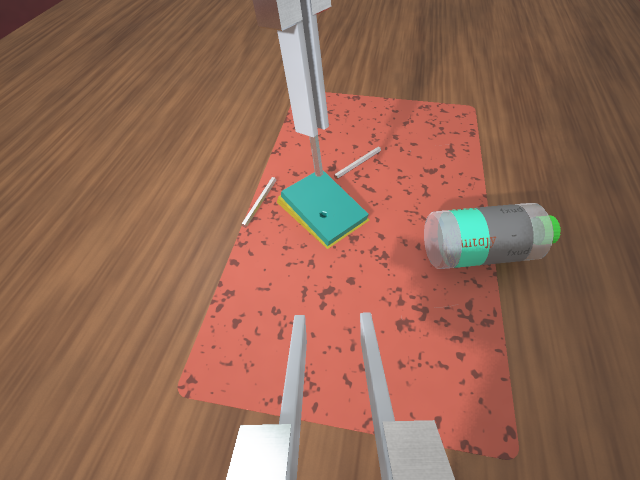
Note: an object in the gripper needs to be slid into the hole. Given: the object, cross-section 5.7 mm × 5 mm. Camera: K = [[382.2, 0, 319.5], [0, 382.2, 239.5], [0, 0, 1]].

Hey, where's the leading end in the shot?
(319, 174)
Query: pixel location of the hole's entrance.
(323, 214)
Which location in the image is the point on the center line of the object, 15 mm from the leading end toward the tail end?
(316, 155)
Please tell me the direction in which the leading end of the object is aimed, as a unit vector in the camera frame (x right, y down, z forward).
[0.12, 0.71, 0.70]
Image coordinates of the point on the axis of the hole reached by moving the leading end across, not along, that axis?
(332, 164)
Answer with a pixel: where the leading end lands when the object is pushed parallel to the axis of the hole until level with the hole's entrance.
(312, 224)
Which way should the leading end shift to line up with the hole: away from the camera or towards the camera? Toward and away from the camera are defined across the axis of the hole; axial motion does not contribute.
Away
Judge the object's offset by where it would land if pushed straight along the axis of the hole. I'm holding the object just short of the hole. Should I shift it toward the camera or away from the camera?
I should shift it away from the camera.
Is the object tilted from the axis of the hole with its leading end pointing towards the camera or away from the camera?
Towards
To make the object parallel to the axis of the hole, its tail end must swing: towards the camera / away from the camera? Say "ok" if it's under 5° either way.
Towards
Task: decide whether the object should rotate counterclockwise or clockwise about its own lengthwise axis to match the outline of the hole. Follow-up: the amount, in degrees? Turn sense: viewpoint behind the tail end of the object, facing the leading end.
Hard to tell from this view: somewhere between 19° clockwise and 23° counterclockwise. I'd look again from closer, or from another side.
